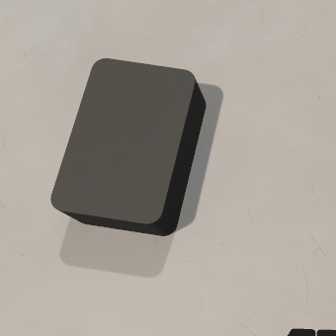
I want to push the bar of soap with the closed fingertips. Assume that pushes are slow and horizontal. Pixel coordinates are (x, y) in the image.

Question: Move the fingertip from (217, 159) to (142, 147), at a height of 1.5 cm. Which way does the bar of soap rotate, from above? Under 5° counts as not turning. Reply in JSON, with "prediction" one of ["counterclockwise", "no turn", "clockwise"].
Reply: {"prediction": "no turn"}
